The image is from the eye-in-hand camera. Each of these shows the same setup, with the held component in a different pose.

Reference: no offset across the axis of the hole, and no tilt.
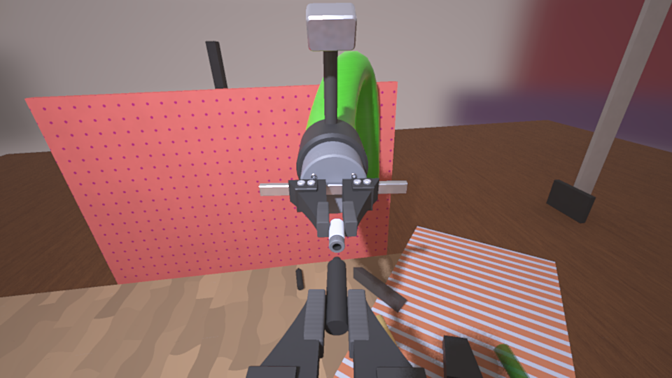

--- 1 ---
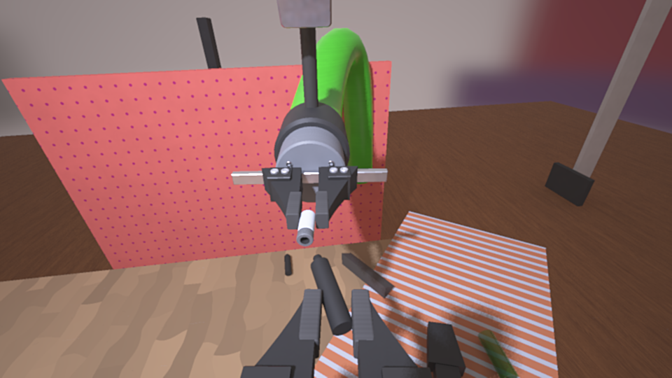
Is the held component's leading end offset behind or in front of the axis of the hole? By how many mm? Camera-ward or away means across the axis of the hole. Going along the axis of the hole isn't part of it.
behind, 3.9 mm
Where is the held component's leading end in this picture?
[317, 257]
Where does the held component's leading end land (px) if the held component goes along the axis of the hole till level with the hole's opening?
[317, 246]
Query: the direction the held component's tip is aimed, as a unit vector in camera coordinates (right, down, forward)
[-0.32, -0.55, 0.77]
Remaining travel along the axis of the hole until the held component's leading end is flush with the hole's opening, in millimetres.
8.4 mm

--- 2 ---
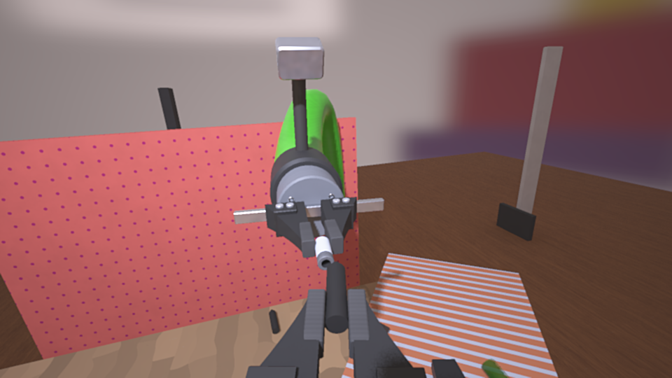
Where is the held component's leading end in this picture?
[335, 264]
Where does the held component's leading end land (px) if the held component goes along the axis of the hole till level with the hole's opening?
[335, 262]
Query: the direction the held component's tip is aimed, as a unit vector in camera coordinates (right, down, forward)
[-0.01, -0.35, 0.94]
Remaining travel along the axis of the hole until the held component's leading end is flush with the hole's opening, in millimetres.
2.0 mm

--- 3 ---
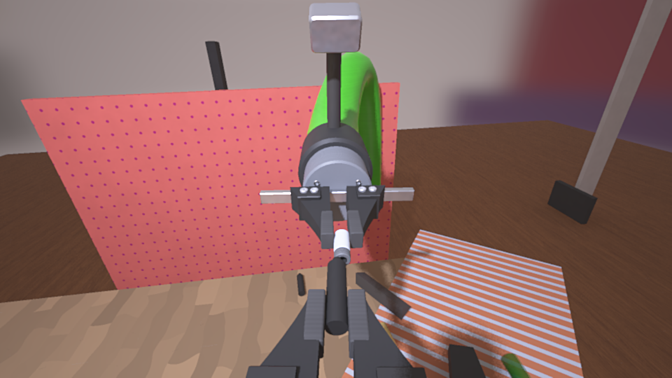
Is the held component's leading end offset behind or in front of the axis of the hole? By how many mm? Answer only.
in front, 0.9 mm
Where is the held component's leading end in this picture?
[336, 259]
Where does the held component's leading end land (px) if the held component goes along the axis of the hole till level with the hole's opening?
[336, 259]
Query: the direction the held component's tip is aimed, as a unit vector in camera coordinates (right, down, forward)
[0.01, -0.48, 0.88]
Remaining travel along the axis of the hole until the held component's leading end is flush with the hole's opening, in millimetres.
0.1 mm

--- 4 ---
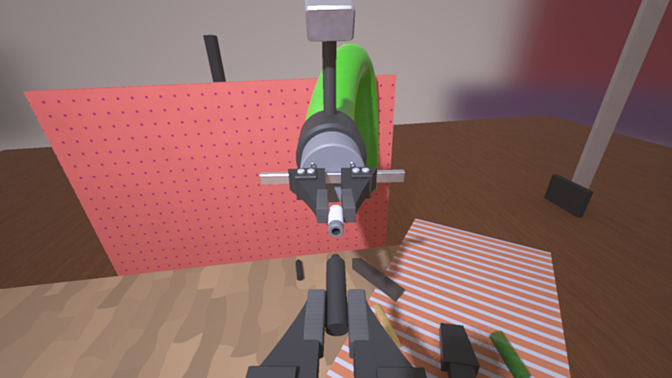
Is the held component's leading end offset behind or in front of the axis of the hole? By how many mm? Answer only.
behind, 2.5 mm
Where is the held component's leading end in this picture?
[335, 256]
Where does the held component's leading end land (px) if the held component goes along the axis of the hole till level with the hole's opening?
[335, 234]
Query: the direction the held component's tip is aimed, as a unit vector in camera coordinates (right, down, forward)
[-0.02, -0.55, 0.83]
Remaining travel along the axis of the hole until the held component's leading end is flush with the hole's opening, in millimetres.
20.1 mm

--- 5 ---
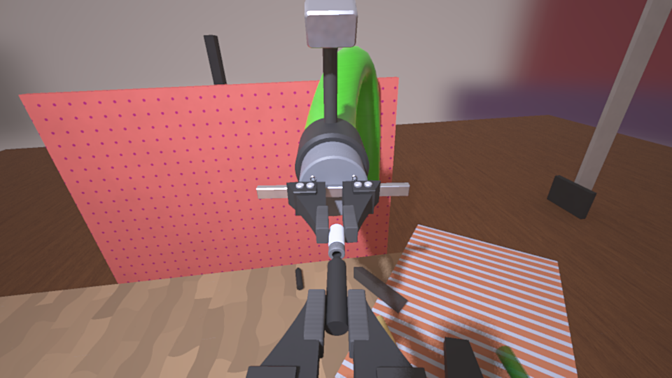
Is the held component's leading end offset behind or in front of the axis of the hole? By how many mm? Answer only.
in front, 0.2 mm
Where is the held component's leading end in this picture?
[336, 258]
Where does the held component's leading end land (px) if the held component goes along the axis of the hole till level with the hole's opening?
[336, 254]
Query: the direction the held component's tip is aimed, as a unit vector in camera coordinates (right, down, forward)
[0.01, -0.50, 0.87]
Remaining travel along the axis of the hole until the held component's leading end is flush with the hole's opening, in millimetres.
3.7 mm

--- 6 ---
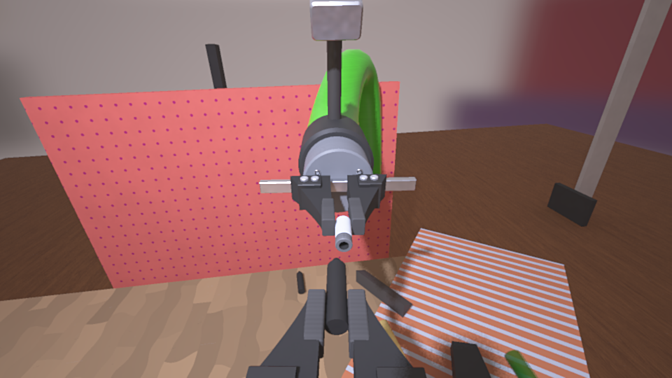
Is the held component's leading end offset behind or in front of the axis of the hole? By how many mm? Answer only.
behind, 10.5 mm
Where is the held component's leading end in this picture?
[336, 260]
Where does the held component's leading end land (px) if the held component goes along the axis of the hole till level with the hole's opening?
[336, 259]
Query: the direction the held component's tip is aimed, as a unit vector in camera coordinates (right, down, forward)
[0.00, -0.45, 0.90]
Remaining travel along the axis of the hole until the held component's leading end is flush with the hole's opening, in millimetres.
0.8 mm

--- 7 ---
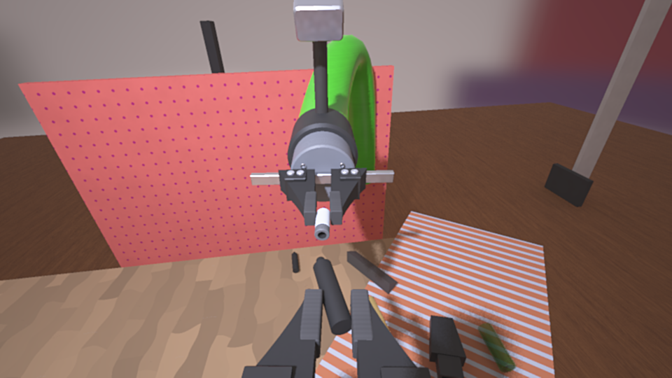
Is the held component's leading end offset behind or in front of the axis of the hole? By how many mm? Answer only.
in front, 2.5 mm
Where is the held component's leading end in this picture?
[320, 259]
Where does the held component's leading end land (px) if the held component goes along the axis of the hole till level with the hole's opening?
[322, 232]
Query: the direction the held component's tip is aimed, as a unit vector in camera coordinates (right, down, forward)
[-0.28, -0.49, 0.83]
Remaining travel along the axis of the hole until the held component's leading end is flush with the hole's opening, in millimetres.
23.9 mm
